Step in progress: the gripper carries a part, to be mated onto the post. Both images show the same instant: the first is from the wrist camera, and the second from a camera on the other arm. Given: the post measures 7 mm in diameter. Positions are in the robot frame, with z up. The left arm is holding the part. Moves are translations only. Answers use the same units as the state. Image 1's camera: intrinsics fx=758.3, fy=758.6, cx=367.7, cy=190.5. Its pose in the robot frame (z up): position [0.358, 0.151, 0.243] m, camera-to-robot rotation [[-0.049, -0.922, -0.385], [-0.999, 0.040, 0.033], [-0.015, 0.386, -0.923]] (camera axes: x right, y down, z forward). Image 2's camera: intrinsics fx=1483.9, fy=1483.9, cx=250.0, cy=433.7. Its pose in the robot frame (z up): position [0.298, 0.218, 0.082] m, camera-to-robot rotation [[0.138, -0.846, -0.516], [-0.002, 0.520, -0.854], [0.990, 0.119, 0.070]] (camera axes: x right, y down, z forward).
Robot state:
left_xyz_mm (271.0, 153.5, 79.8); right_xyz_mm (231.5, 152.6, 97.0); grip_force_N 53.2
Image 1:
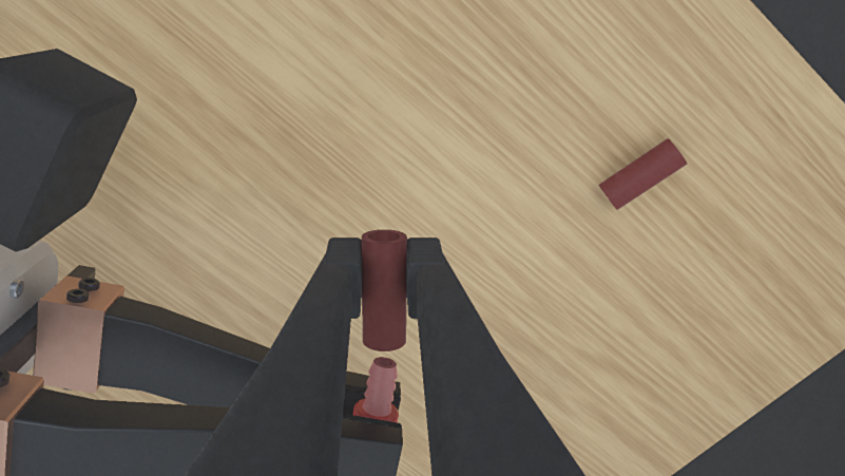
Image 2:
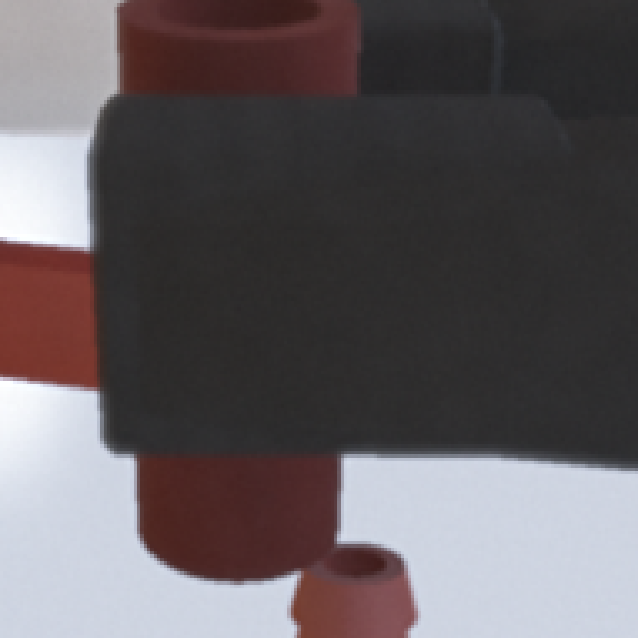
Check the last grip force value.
53.2 N
